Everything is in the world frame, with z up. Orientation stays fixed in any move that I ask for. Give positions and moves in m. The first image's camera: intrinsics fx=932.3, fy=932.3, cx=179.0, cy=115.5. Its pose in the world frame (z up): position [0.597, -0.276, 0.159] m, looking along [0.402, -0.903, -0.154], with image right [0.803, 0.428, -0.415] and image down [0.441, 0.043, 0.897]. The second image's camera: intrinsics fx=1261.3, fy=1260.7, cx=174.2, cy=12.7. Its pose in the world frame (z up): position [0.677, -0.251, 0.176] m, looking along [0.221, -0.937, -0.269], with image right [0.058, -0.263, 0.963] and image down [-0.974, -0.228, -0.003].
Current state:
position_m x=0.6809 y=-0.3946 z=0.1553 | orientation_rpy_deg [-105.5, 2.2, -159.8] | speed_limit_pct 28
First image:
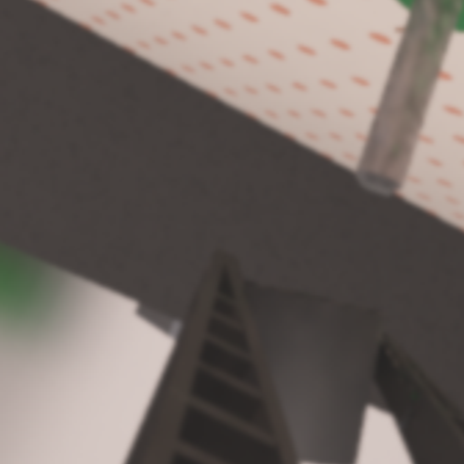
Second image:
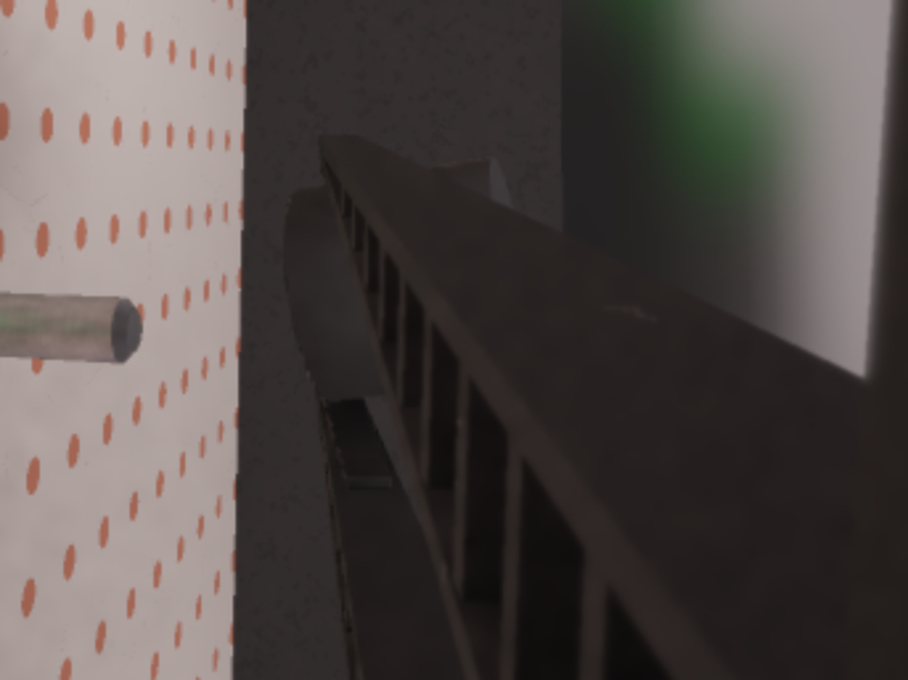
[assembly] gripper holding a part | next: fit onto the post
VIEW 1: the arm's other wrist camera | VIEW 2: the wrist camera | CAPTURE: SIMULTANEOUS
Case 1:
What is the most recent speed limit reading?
28%

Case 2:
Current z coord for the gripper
0.1553

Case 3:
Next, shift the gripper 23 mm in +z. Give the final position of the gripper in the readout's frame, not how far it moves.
x=0.6809 y=-0.3946 z=0.1783
